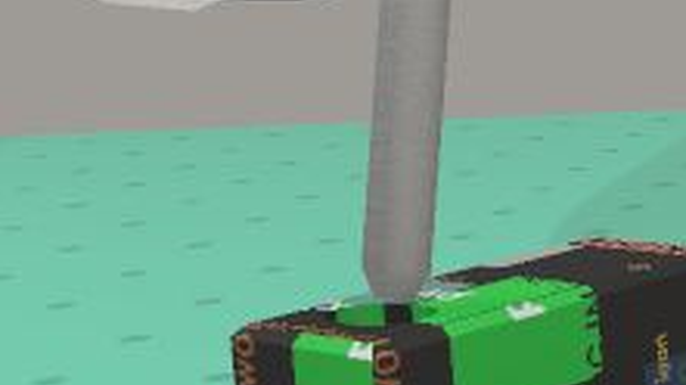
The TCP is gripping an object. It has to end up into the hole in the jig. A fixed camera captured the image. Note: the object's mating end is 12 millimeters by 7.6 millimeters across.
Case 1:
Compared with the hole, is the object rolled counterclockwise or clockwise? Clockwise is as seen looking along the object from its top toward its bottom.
Clockwise
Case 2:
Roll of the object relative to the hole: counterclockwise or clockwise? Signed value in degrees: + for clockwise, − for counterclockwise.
13
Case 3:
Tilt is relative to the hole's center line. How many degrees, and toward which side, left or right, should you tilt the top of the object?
9 degrees, left
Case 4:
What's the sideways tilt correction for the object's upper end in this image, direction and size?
Left, 9°
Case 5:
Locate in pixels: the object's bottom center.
[393, 297]
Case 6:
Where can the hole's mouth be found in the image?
[380, 313]
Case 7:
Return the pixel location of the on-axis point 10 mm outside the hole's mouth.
[374, 244]
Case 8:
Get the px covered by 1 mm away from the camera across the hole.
1.4
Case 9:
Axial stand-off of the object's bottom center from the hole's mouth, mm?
2.3 mm
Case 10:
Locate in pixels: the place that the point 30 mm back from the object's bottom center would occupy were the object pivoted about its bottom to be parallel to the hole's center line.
[374, 85]
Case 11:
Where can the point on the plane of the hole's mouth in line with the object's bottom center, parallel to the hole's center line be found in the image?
[395, 313]
